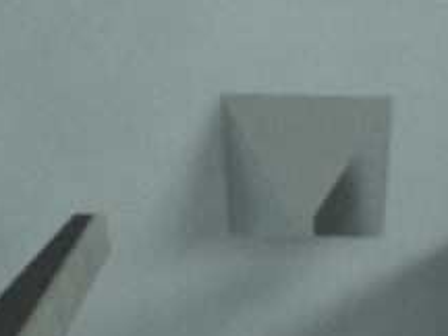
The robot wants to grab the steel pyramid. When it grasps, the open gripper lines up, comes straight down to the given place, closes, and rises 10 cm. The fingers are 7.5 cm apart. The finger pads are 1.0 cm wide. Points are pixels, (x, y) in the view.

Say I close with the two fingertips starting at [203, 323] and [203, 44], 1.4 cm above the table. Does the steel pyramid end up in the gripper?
No.
